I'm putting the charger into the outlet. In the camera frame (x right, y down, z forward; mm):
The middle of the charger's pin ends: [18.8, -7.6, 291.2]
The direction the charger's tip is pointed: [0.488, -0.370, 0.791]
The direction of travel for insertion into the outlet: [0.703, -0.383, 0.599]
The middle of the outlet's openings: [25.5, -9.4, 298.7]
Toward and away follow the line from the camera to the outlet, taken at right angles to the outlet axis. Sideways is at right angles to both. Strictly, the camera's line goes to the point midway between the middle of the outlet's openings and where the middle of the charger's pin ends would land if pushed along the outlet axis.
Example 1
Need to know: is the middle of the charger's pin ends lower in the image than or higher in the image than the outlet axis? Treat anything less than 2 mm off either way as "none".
none
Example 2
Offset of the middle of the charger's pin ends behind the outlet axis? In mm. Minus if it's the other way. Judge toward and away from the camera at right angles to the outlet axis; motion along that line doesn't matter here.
-1.9
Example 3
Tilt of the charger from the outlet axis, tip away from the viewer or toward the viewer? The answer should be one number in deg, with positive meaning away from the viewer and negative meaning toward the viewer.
+16
